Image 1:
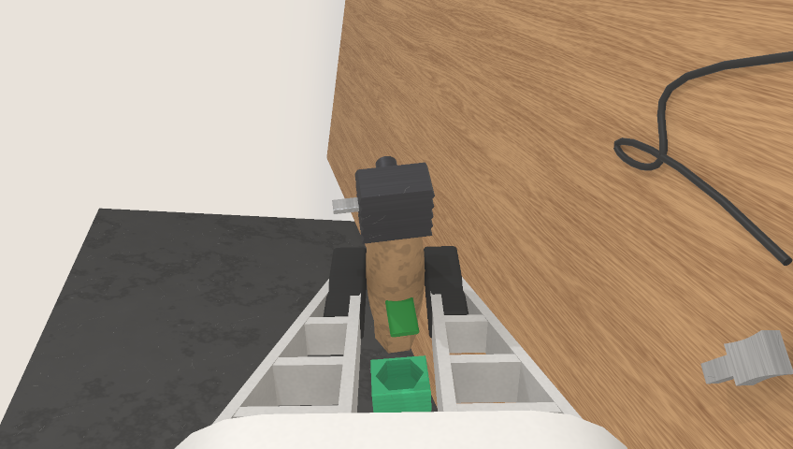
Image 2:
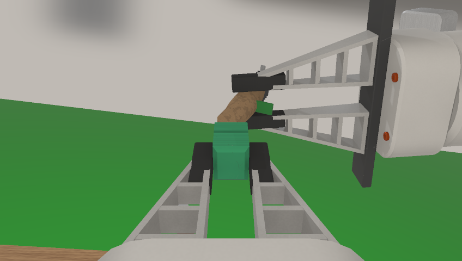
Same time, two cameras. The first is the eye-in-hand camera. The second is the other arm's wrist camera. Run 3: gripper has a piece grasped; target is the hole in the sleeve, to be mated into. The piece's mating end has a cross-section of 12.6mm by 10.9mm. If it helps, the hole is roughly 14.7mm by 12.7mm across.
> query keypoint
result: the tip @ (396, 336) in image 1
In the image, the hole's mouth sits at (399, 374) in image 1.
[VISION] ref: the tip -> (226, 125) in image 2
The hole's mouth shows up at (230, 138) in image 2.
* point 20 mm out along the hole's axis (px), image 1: (396, 322)
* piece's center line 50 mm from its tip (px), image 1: (394, 231)
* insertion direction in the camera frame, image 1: [0.05, 0.86, 0.51]
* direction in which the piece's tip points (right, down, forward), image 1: [0.01, 0.63, 0.78]
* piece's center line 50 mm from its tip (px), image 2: (255, 91)
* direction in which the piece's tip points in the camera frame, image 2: [-0.35, 0.43, -0.83]
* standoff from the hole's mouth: 13.1 mm
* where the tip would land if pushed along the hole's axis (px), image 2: (226, 137)
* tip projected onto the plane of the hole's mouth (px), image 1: (398, 369)
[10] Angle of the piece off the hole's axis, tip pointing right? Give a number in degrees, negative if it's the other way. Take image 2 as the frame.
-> -21
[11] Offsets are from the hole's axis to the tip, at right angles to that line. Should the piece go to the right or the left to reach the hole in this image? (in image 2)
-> The right
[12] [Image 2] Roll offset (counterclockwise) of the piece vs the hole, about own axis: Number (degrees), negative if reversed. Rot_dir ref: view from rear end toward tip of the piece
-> 4
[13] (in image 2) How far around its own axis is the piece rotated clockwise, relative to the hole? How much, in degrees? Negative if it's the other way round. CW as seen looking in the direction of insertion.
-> -4
